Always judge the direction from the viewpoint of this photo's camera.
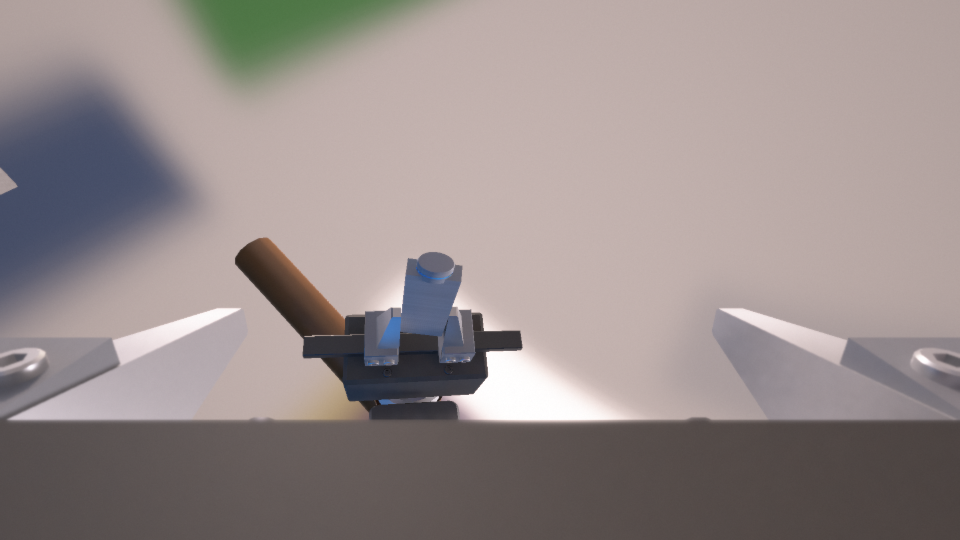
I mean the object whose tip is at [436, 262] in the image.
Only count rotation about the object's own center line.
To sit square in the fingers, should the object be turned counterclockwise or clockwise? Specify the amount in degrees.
counterclockwise, 8°
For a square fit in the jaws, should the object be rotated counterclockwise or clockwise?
counterclockwise
